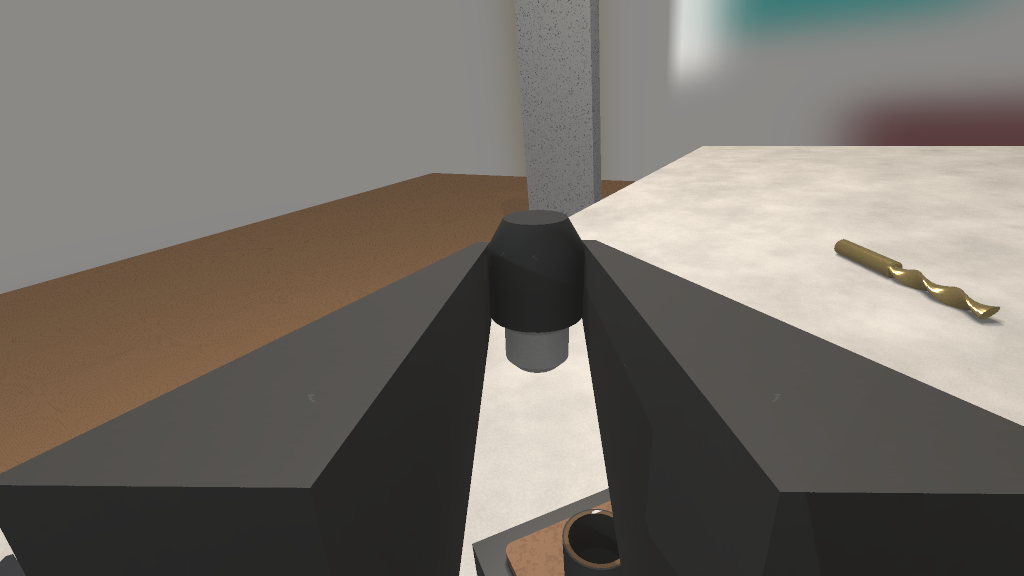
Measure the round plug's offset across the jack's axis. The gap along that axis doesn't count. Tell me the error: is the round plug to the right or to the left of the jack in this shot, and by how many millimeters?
To the left, 13.8 millimeters
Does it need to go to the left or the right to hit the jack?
right
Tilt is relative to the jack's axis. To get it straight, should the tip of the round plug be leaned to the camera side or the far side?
Lean it 2° to the far side.
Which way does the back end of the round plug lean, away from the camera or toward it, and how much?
Away from the camera, 2 degrees.
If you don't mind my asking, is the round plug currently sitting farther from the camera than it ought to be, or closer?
farther
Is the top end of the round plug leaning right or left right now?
Right
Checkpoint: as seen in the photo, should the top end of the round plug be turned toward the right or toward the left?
left
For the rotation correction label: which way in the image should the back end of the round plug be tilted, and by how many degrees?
Left, 3°
